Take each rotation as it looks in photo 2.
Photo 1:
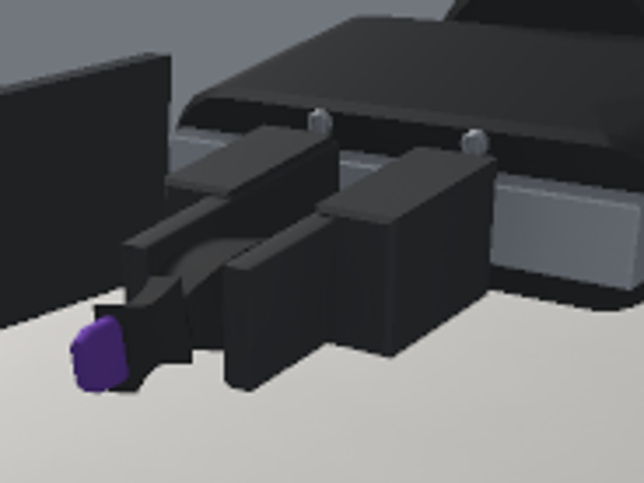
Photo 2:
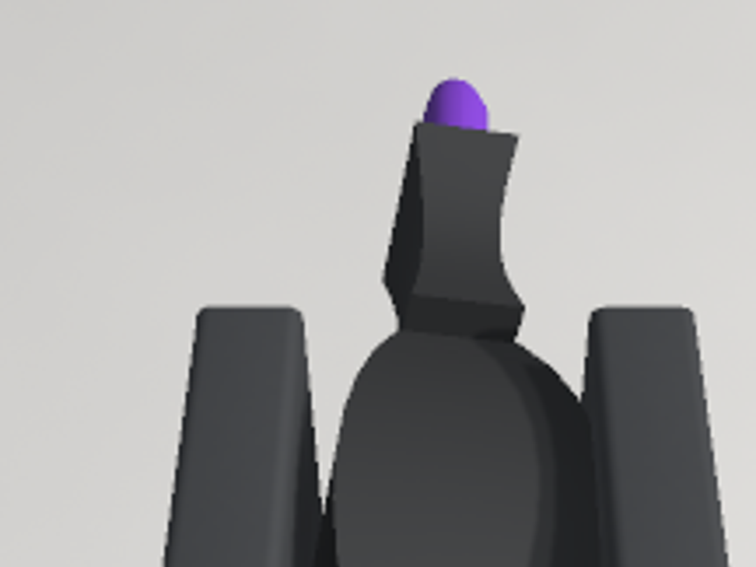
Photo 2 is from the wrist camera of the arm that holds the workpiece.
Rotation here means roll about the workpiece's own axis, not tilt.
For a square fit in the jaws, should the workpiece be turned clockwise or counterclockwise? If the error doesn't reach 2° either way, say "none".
Counterclockwise

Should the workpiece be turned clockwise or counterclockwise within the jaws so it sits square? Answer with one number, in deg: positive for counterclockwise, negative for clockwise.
10
